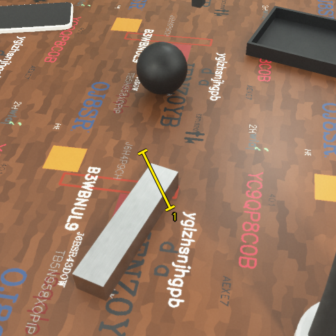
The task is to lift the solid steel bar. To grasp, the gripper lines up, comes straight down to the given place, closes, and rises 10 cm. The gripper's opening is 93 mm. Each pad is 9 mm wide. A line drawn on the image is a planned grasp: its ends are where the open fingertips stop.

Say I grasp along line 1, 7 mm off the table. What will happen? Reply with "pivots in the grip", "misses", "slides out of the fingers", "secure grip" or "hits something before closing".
slides out of the fingers
